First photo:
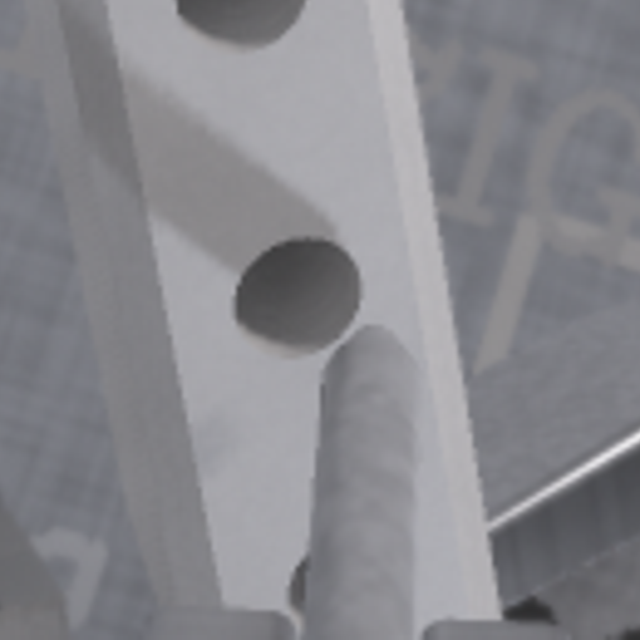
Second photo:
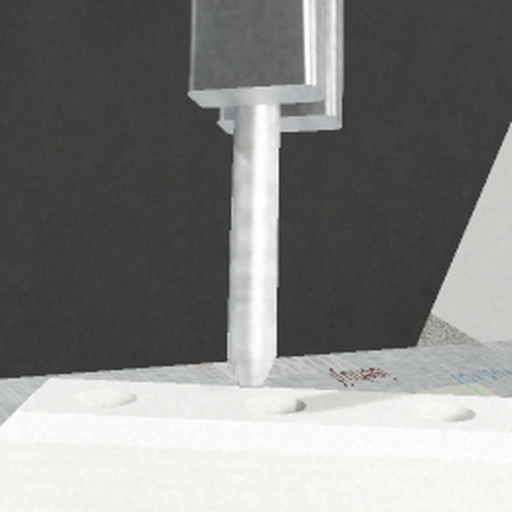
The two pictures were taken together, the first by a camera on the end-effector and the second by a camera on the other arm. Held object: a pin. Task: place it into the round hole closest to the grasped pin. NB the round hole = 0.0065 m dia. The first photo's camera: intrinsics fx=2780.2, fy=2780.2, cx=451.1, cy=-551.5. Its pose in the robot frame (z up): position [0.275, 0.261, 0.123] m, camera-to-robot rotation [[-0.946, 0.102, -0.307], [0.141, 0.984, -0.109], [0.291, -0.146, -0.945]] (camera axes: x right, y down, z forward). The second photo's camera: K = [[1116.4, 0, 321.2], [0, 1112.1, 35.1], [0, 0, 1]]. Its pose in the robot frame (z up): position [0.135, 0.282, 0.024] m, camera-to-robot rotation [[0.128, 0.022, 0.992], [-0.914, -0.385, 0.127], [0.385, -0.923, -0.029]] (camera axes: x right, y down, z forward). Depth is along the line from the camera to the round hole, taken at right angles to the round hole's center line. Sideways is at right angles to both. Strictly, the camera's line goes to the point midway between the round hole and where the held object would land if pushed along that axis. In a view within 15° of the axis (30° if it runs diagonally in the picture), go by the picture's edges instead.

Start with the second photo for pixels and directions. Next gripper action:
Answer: Swing the pin's back end 18° toward the camera, pivoting on its tip. Shift the pin 2 mm right and 3 mm away from the camera. Then push it straight in.
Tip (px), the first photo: (373, 344)
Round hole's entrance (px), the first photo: (298, 298)
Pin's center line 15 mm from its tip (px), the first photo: (362, 555)
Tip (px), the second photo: (251, 387)
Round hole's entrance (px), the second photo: (273, 405)
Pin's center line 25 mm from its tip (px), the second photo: (256, 137)
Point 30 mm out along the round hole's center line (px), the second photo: (286, 102)
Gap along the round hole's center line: 2 mm
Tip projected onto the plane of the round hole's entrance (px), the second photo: (249, 412)
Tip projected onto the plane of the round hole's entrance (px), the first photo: (360, 319)

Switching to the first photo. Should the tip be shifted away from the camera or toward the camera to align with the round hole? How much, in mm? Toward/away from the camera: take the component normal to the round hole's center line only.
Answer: Toward, 3 mm

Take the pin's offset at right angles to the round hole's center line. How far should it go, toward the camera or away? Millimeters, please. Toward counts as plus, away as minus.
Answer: +3 mm
